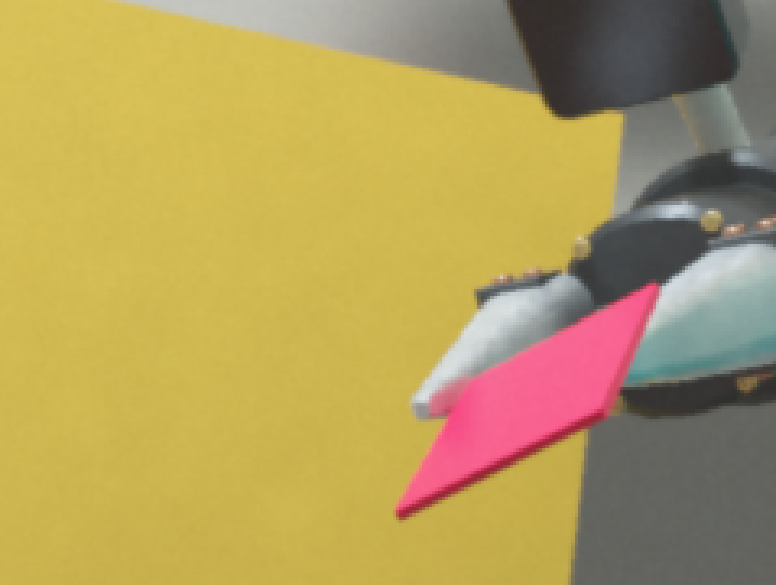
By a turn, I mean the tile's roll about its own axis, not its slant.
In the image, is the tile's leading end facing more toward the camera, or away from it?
Toward
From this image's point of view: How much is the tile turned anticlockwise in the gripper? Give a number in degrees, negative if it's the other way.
15
